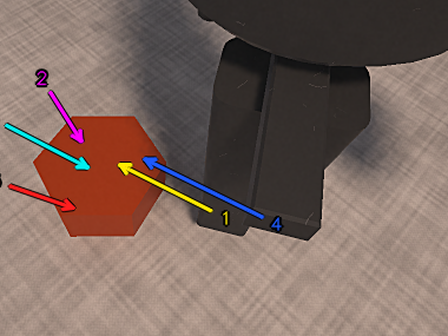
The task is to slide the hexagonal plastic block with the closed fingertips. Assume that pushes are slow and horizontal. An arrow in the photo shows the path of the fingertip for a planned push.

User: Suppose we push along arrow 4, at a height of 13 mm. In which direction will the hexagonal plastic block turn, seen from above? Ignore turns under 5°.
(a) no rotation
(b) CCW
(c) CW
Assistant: b
